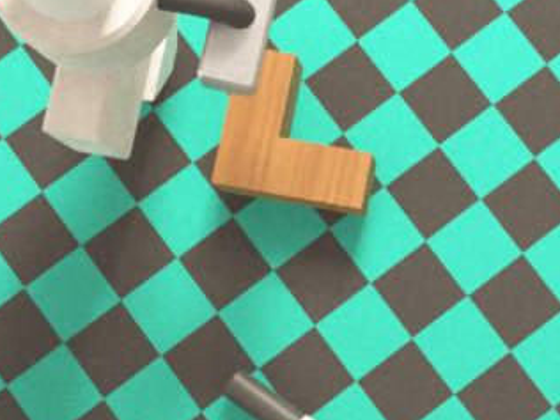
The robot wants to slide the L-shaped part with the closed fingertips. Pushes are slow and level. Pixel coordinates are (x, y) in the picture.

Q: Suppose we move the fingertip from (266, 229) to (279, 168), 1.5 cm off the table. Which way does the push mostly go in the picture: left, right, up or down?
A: up

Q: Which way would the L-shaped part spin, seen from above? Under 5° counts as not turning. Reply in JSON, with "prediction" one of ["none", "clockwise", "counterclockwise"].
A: {"prediction": "none"}
